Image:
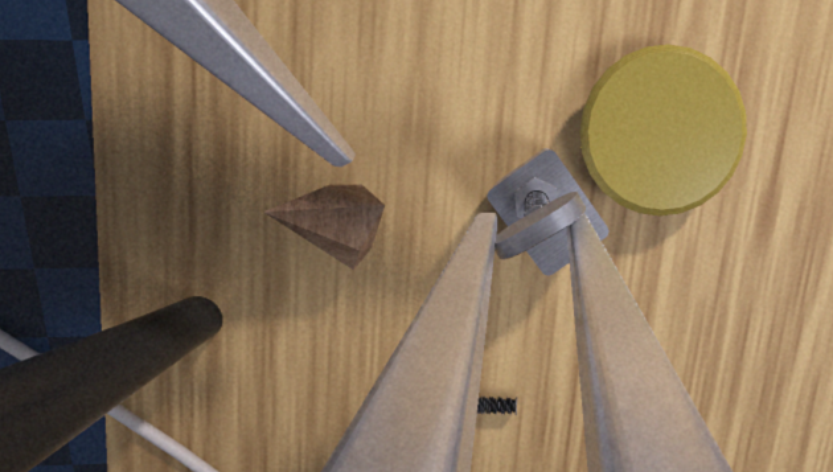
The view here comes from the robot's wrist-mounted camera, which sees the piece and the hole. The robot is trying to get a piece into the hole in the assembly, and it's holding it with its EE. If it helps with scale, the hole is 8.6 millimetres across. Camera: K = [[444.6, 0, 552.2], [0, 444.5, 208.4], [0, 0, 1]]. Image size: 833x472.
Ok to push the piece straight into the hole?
Yes. It's lined up and straight, so slide it straight in.

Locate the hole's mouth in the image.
[536, 202]

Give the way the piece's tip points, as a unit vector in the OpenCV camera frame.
[-0.04, -0.16, 0.99]

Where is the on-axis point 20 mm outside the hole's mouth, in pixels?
[537, 211]

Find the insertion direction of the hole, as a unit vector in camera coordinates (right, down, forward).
[-0.04, -0.16, 0.99]

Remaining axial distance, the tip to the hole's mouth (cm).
Unclear from nearly end-on: about 0 to 0.3 cm. A side view would settle it.

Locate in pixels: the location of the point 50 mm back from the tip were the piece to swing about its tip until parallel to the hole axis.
[538, 232]

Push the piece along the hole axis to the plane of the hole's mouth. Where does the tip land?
[536, 202]
